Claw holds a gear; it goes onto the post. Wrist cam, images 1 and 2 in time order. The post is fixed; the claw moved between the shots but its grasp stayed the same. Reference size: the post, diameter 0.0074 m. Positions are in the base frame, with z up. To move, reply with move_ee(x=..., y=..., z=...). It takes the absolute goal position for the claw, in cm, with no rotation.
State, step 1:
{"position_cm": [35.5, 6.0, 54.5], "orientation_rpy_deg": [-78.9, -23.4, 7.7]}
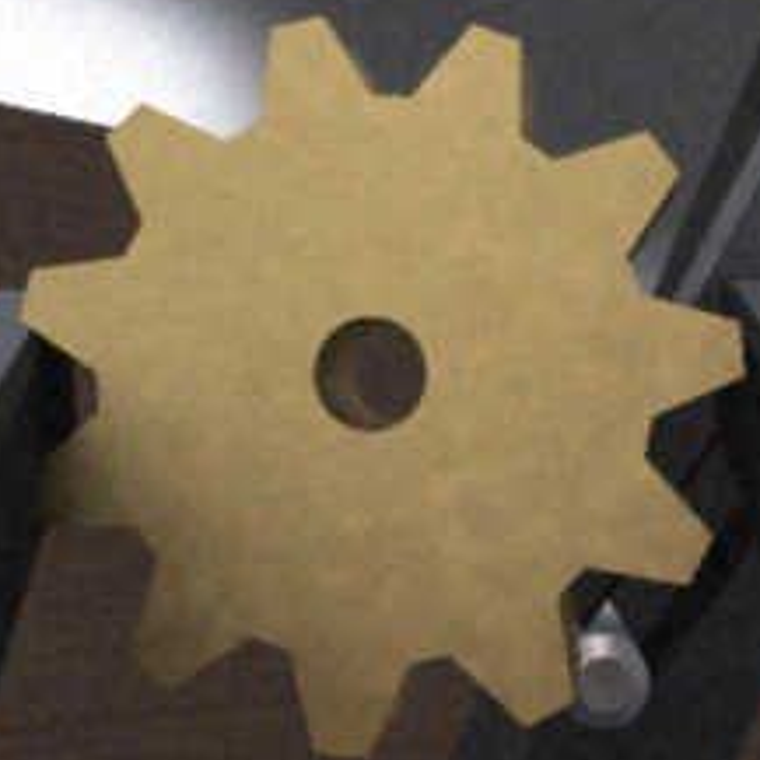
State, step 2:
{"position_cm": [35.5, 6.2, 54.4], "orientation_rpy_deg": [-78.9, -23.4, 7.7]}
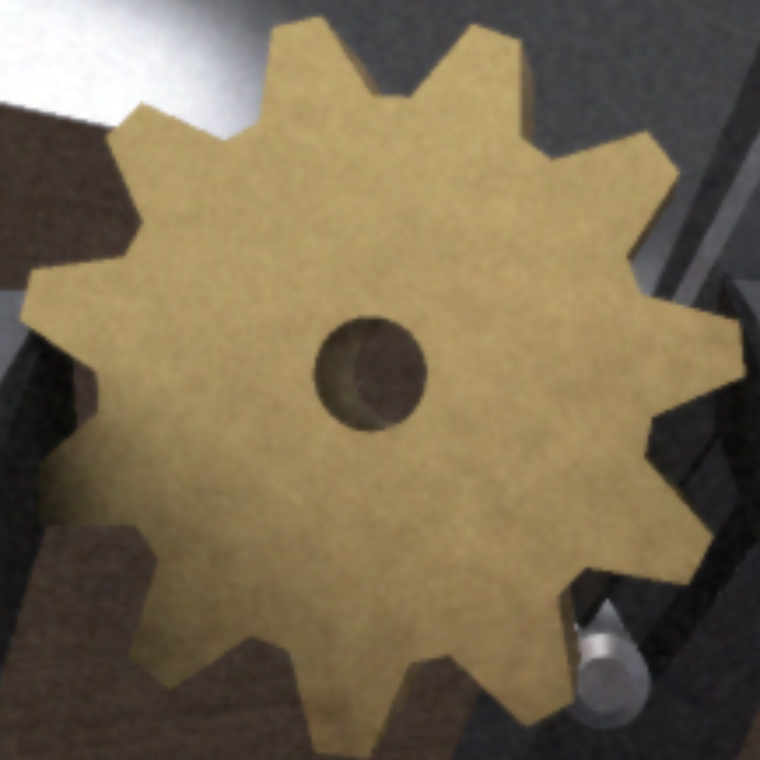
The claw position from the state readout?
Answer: [35.5, 6.2, 54.4]
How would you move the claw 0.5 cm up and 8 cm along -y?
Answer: move_ee(x=35.5, y=-1.8, z=54.9)
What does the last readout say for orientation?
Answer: [-78.9, -23.4, 7.7]
